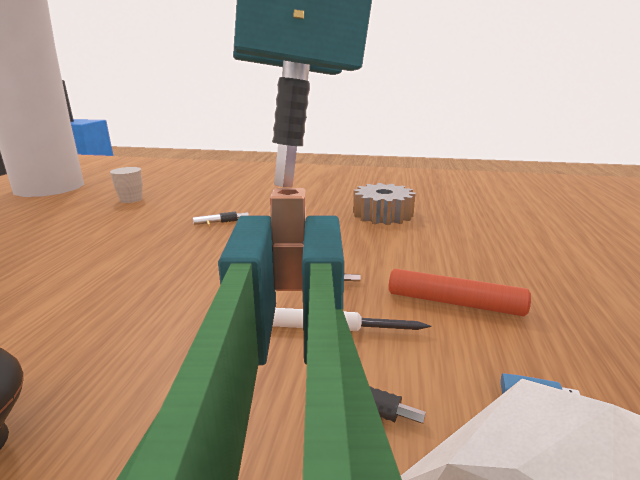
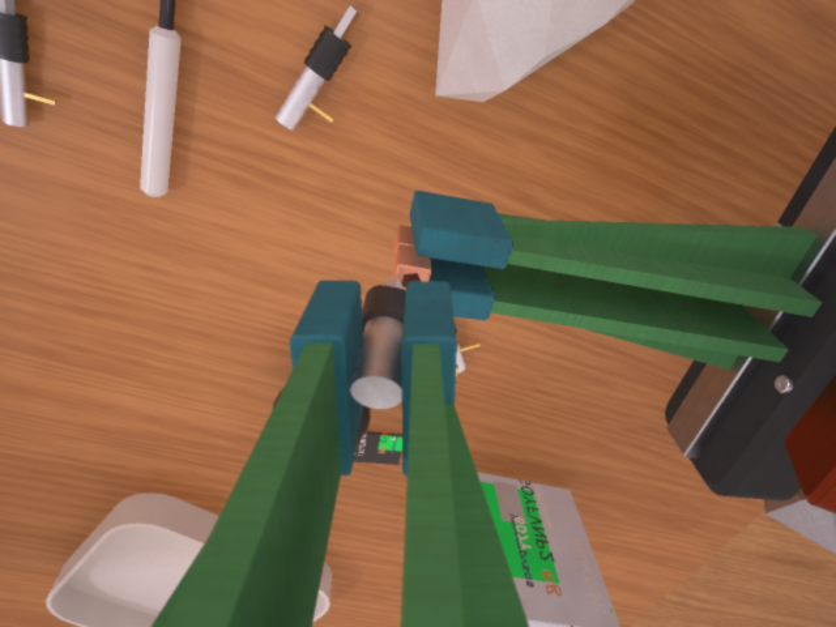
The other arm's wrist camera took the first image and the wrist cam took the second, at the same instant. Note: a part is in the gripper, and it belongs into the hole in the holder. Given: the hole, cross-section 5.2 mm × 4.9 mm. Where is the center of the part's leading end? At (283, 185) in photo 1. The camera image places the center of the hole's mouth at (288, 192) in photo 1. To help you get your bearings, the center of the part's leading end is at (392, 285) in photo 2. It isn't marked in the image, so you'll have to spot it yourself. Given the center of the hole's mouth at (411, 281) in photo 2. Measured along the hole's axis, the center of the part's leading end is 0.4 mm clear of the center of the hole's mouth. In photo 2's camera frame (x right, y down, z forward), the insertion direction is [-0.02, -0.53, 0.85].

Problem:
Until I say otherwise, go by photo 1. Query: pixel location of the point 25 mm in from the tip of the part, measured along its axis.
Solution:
(295, 74)
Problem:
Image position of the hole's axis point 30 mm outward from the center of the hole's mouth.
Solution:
(284, 48)
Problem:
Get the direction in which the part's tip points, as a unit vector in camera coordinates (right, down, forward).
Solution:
[-0.13, 0.95, 0.29]
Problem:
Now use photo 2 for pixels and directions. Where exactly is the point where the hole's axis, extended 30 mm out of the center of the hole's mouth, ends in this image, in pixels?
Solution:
(414, 360)
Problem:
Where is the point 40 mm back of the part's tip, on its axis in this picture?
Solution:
(379, 374)
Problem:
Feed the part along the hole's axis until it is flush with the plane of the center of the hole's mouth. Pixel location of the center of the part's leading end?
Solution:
(392, 284)
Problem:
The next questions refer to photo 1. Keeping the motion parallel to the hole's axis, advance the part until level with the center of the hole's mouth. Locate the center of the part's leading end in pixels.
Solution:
(283, 187)
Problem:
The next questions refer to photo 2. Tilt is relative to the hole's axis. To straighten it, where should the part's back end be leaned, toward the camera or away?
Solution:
It should be leaned away from the camera.
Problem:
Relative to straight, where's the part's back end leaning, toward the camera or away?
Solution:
It's leaning toward the camera.
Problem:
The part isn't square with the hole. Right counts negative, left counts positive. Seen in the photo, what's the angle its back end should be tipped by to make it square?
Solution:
-2°
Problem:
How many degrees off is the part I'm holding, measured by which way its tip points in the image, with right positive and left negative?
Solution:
2°
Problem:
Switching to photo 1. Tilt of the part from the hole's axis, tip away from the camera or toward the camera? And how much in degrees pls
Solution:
toward, 3°
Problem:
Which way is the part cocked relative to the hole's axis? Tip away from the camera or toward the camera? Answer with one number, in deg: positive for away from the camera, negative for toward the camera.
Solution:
-3
